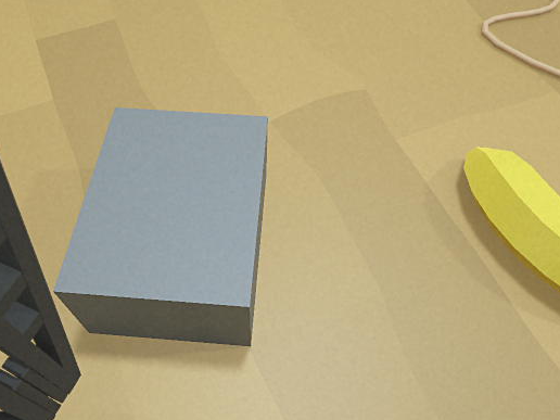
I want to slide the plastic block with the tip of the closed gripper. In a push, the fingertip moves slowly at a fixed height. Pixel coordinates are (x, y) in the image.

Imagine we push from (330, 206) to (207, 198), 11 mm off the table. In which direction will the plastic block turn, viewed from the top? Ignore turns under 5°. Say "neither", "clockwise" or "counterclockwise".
counterclockwise
